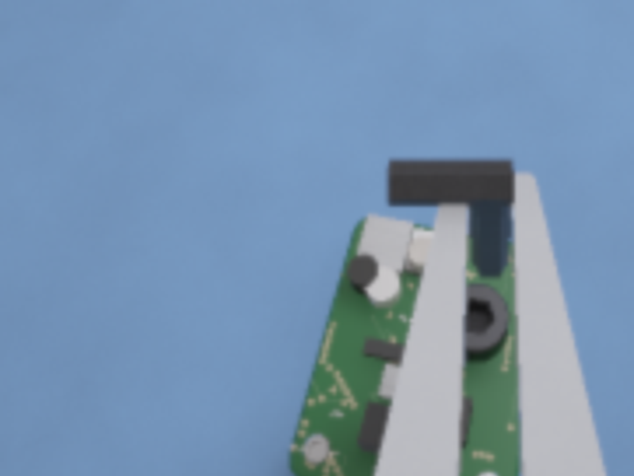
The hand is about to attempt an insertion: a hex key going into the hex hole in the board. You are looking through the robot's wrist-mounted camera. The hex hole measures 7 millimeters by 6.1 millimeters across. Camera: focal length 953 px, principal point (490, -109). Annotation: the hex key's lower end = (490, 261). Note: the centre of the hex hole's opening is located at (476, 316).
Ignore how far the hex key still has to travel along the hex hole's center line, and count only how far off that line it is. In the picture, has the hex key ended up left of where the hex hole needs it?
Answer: No
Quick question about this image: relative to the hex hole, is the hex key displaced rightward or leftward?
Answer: It's displaced rightward.
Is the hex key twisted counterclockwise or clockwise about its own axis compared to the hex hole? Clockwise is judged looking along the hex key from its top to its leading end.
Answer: Counterclockwise
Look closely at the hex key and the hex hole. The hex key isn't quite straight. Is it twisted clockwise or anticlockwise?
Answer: anticlockwise
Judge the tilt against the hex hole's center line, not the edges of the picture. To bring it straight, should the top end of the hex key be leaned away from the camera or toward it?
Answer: Lean it 5.0 degrees away from the camera.
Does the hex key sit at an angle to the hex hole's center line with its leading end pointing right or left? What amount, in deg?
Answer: 0.6 degrees right
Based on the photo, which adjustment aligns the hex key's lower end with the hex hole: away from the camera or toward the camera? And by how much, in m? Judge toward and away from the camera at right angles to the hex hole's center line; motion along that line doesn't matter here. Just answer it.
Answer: 0.002 m away
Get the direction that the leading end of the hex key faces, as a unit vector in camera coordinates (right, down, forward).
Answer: [0.00, 0.59, 0.81]
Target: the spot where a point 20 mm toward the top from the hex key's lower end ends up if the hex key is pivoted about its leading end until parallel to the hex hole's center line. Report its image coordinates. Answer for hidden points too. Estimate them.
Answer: (491, 216)
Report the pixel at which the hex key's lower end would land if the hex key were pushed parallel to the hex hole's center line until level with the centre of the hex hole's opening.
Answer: (488, 328)
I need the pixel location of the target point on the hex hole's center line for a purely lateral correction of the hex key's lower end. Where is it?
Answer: (476, 247)
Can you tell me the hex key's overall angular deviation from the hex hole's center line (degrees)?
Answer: 5.0
